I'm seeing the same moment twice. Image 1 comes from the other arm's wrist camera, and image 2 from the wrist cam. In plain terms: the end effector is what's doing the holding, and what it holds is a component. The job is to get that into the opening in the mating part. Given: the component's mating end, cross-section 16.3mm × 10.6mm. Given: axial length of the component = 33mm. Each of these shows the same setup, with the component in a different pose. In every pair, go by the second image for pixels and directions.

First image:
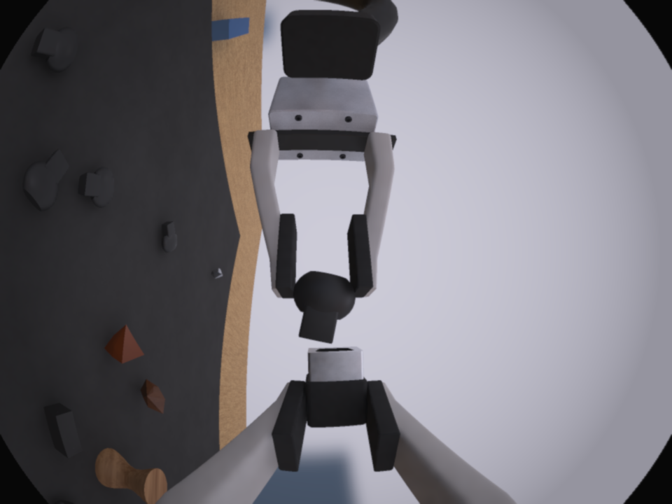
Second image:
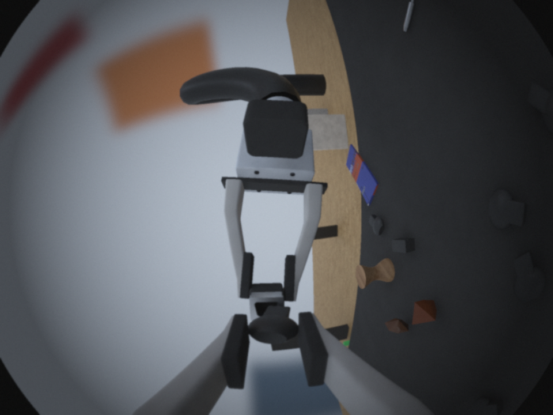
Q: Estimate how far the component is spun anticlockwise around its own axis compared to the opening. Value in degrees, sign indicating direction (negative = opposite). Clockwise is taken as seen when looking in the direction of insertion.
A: 1

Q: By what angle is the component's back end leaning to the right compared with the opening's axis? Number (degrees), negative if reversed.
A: -13

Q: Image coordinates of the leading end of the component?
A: [279, 312]

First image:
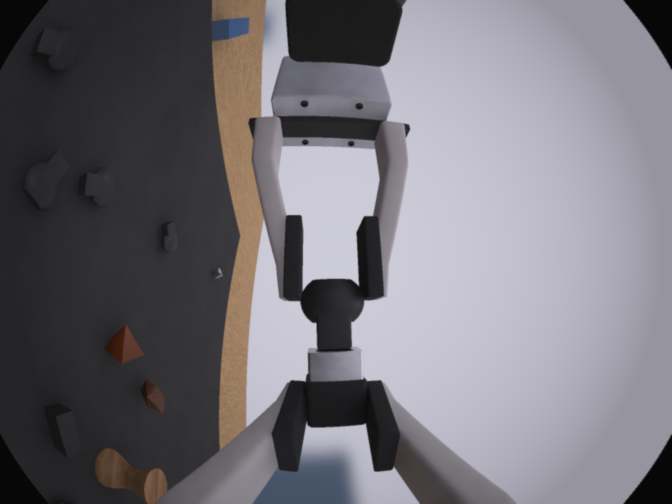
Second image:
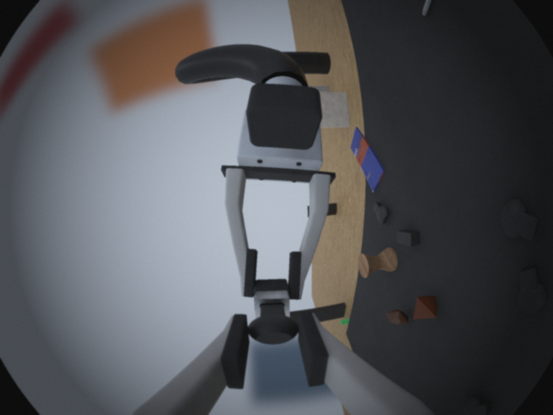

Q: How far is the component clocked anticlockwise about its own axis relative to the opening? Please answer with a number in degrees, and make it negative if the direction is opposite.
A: 0

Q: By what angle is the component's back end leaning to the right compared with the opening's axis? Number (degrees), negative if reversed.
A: 0

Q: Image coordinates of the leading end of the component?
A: [272, 310]

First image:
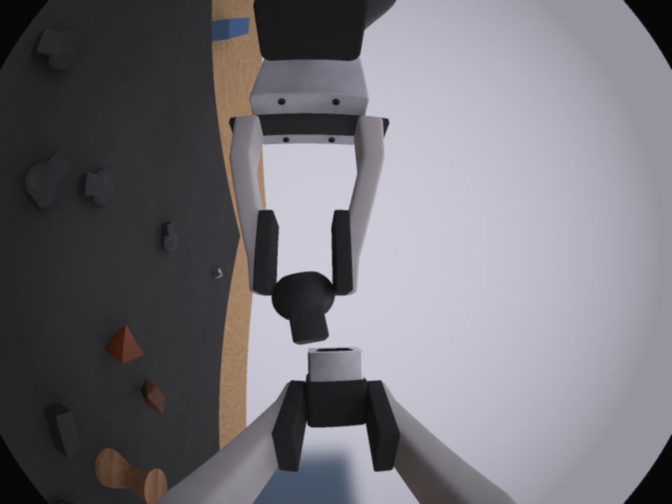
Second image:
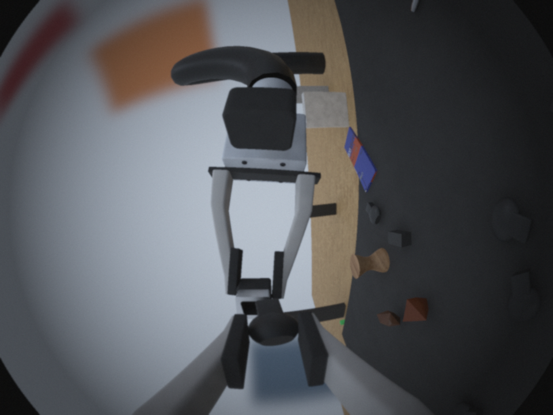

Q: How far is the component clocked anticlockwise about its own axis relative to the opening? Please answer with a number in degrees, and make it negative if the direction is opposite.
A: 0

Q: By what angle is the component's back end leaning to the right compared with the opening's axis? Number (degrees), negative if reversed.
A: 12

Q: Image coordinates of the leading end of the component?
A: [267, 304]
